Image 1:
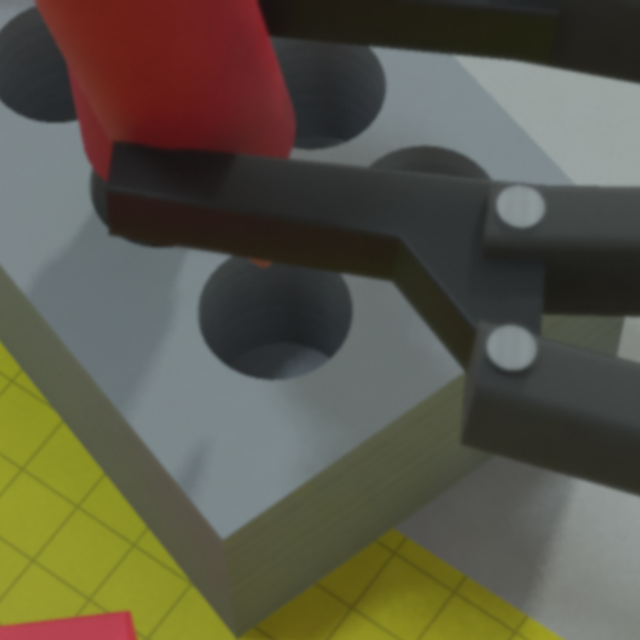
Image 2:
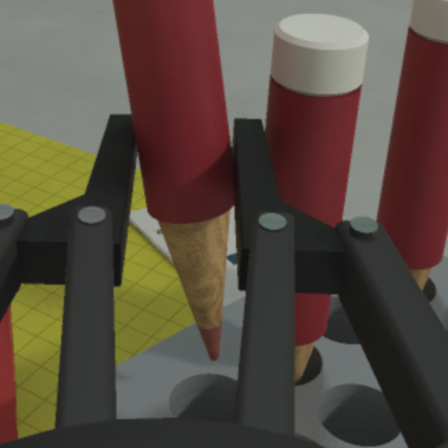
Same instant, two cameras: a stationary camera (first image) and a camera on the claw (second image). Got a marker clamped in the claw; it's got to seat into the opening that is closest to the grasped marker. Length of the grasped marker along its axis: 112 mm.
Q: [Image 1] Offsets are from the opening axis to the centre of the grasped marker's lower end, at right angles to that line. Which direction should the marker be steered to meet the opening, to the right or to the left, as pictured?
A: It should be steered to the right.
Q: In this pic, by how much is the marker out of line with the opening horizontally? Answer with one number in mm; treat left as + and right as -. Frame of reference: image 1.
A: +0.9 mm
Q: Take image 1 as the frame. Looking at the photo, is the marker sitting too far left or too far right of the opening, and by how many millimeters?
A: Too far left, 0.9 mm
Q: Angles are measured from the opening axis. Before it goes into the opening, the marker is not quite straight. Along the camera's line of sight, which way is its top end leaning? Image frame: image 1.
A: Toward the camera
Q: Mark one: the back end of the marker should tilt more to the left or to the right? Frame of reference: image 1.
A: right
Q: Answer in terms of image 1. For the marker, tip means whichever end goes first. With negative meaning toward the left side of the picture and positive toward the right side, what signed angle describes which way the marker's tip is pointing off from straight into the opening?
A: +7°
